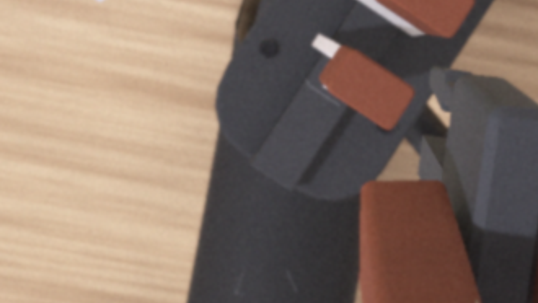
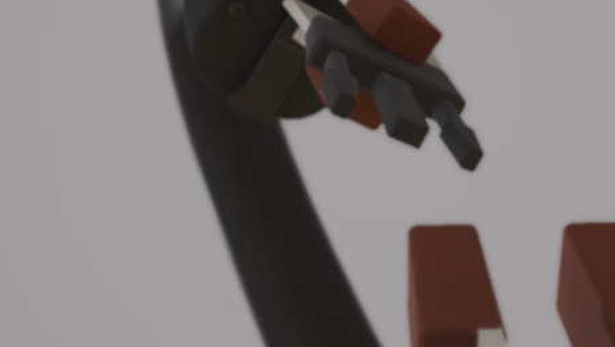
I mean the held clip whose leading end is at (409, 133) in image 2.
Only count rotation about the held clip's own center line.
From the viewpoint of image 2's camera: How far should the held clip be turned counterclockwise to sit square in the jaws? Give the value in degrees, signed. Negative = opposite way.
-7.4
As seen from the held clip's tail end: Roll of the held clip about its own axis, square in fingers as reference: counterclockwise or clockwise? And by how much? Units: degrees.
Clockwise, 7.4°
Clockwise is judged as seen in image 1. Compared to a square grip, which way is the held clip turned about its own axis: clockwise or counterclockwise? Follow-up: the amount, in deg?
Clockwise, 7.4°
